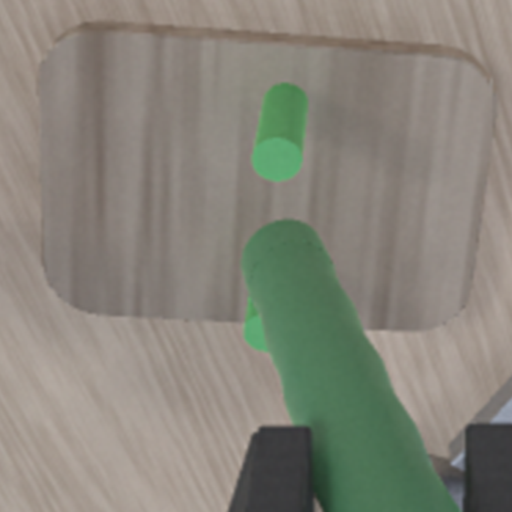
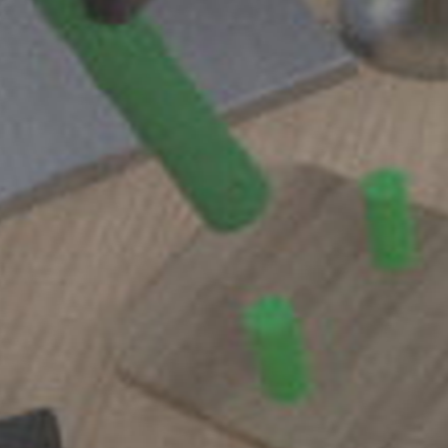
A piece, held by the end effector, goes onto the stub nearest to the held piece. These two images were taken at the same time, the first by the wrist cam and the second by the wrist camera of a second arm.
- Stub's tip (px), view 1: (277, 159)
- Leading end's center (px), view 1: (282, 258)
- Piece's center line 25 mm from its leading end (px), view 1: (316, 338)
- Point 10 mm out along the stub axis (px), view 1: (272, 191)
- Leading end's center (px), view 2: (238, 204)
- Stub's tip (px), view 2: (268, 314)
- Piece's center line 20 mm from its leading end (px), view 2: (179, 128)
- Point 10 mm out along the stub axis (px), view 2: (259, 277)
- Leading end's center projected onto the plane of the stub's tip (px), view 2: (261, 301)
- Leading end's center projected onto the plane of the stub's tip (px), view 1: (293, 169)
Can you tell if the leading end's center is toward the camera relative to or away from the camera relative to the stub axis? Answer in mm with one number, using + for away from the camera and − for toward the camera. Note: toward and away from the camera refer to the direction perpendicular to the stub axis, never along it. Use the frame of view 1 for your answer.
1.8
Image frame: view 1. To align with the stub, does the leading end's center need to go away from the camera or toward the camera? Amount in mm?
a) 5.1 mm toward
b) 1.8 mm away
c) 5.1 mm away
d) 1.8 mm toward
d
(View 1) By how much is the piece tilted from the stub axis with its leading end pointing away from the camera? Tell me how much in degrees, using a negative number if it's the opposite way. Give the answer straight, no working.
14.0
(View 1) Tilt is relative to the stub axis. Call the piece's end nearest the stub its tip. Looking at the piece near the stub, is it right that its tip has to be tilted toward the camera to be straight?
Yes
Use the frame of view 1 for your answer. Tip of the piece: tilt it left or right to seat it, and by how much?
Right by 13.4°
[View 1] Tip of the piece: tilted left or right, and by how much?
Left by 13.4°
